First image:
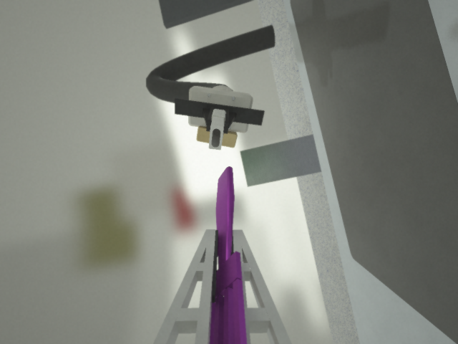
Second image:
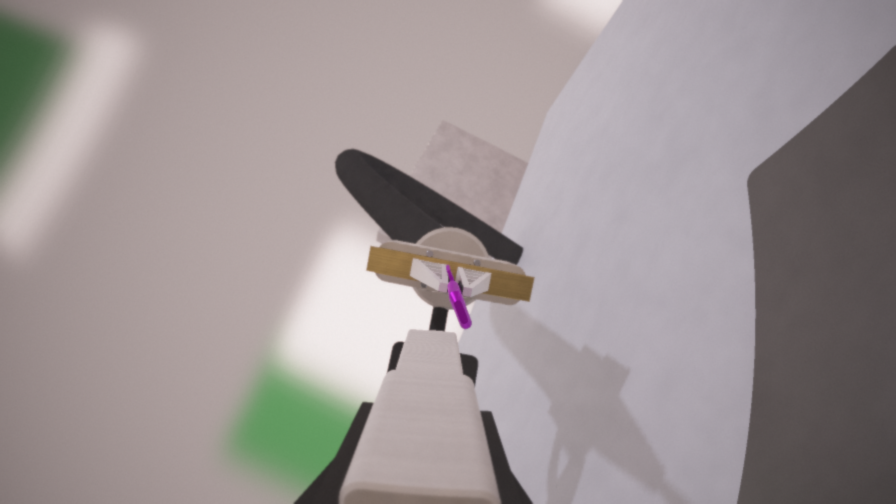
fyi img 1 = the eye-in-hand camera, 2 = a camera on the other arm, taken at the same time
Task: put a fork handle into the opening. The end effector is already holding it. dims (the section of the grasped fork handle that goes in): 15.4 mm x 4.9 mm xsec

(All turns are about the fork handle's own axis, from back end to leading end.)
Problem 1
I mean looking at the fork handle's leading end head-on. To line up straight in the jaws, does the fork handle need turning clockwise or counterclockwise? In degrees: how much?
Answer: Clockwise, 32°
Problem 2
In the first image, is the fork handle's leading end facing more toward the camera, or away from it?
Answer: Away
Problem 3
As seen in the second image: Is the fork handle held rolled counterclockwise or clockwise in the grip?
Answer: Counterclockwise
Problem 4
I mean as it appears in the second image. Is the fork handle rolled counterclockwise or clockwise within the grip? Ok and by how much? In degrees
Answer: Counterclockwise, 32°
